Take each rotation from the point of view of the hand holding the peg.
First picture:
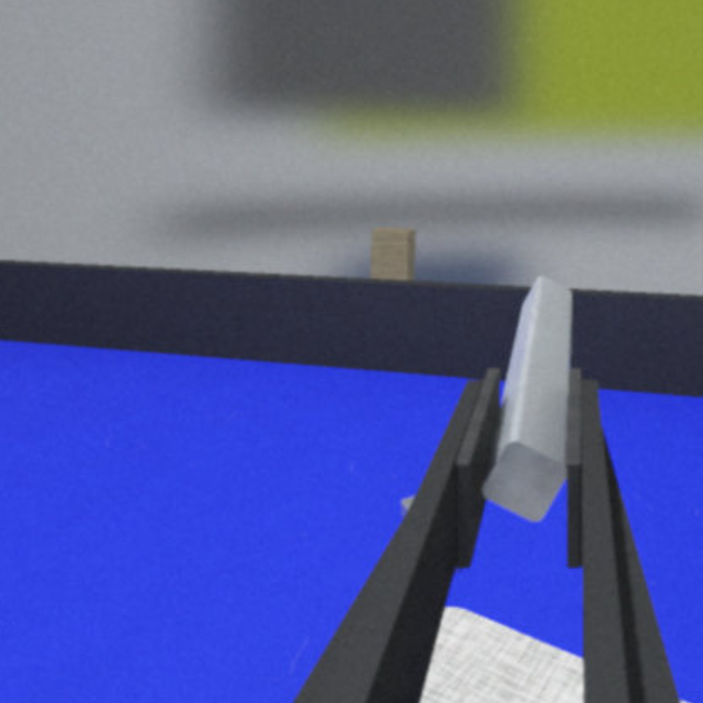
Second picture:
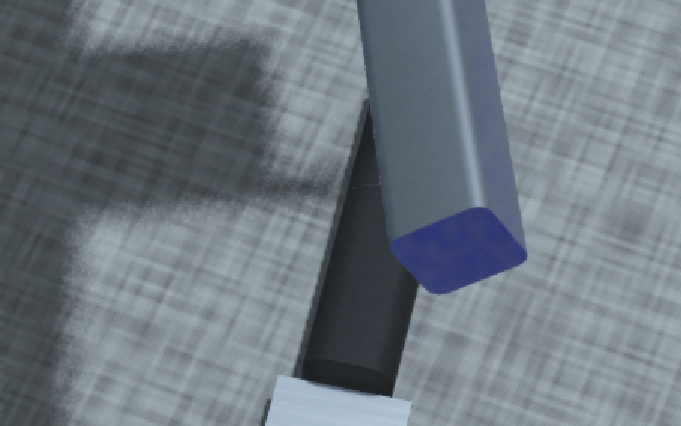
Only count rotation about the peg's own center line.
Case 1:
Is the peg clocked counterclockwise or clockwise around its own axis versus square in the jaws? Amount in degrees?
clockwise, 29 degrees
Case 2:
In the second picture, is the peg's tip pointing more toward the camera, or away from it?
toward
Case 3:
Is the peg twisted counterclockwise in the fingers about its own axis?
no
